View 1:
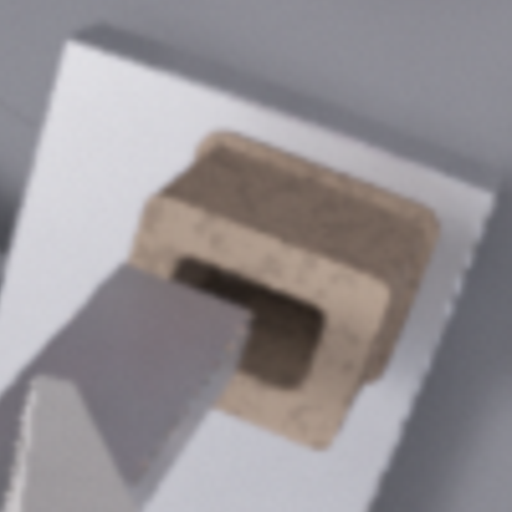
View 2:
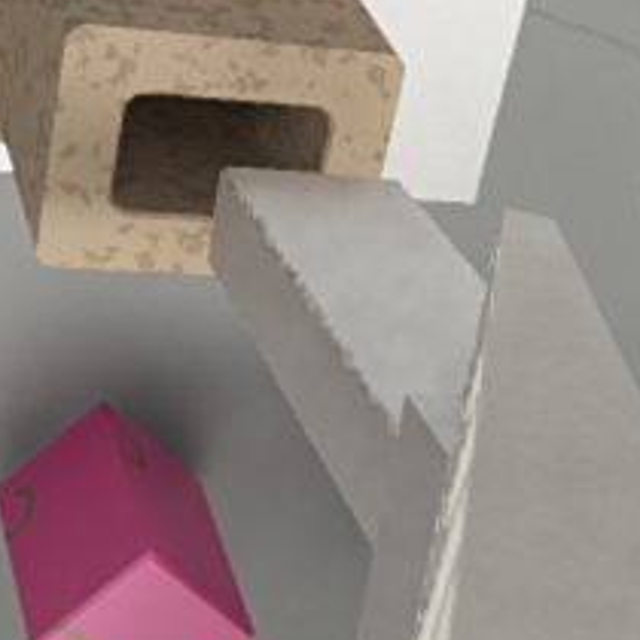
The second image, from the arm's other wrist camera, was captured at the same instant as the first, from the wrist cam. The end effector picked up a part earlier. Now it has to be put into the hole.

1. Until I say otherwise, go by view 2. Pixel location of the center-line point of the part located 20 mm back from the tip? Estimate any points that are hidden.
x=361, y=303
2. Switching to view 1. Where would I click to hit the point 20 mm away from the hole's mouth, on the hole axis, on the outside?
x=198, y=375
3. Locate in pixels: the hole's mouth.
x=239, y=324
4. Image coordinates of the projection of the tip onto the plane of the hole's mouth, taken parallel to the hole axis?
x=197, y=297
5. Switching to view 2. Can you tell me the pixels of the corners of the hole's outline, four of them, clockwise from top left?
x=127, y=92, x=334, y=110, x=310, y=224, x=108, y=211
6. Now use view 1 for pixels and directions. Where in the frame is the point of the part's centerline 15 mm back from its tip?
x=136, y=370
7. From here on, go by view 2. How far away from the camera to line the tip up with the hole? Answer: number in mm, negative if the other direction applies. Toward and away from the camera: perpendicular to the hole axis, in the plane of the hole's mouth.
-4.9
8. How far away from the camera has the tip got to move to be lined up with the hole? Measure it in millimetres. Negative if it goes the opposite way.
-4.9
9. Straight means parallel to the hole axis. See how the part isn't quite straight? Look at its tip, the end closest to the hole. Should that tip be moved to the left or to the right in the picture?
Right
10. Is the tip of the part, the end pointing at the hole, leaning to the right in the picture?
No
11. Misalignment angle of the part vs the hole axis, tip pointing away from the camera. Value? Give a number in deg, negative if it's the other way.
5
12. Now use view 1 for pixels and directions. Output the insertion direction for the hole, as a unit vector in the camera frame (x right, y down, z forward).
[0.37, -0.45, 0.82]
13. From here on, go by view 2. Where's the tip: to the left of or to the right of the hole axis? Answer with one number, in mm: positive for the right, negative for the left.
4.9
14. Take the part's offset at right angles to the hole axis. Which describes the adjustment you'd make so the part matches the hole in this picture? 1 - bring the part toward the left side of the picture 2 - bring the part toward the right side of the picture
1
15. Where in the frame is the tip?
x=305, y=222
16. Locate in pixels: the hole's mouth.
x=222, y=160
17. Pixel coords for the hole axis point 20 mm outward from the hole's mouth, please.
x=266, y=255
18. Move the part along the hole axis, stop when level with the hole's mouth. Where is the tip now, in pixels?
x=282, y=177
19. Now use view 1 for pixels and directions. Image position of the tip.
x=175, y=320
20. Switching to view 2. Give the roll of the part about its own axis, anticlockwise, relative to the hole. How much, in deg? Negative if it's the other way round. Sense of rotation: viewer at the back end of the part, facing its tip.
0
